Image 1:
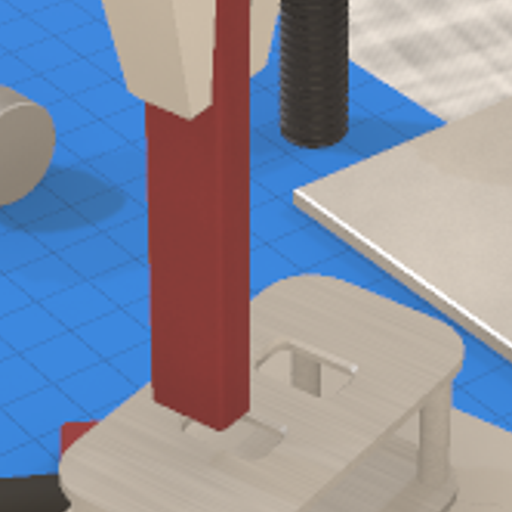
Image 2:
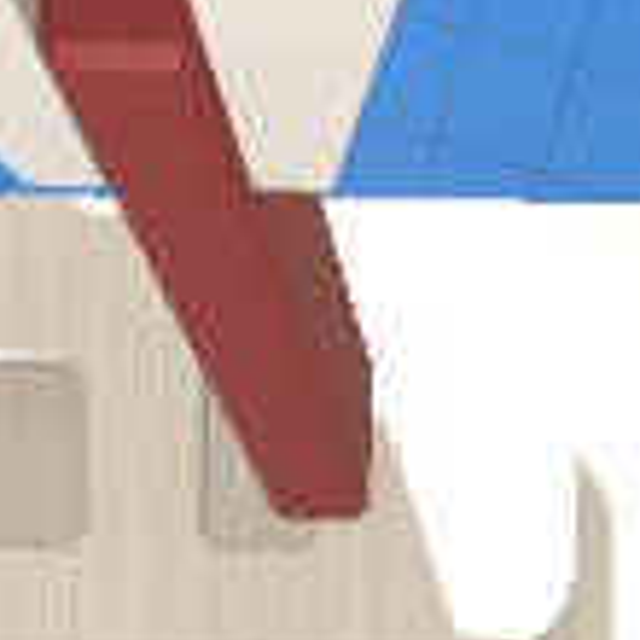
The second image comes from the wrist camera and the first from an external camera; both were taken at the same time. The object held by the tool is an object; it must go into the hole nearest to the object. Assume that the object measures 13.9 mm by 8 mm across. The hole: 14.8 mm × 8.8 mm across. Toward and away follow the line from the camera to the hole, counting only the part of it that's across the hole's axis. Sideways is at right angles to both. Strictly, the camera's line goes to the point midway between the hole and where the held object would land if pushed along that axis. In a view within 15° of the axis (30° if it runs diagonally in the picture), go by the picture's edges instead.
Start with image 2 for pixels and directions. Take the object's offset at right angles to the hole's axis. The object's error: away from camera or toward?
Toward the camera.
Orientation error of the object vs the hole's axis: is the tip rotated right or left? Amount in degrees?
right, 1°
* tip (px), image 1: x=200, y=407
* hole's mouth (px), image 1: x=232, y=427
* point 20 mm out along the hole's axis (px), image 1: x=230, y=321
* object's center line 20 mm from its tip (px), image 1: x=199, y=296
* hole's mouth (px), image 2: x=256, y=451
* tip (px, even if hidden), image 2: x=322, y=434
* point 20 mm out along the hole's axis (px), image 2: x=218, y=360
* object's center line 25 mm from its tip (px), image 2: x=272, y=310
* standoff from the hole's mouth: 7.4 mm
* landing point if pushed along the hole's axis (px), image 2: x=332, y=465
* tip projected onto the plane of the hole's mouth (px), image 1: x=202, y=446
